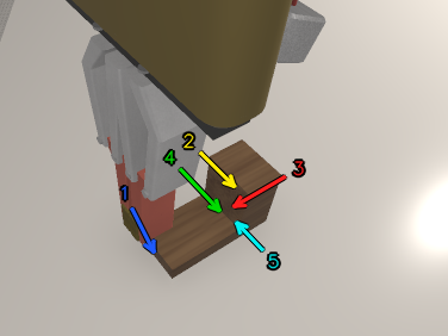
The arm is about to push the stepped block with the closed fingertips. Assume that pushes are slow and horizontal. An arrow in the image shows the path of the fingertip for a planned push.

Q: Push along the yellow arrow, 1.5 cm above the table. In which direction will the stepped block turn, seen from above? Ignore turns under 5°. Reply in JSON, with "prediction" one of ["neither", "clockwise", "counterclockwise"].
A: {"prediction": "clockwise"}
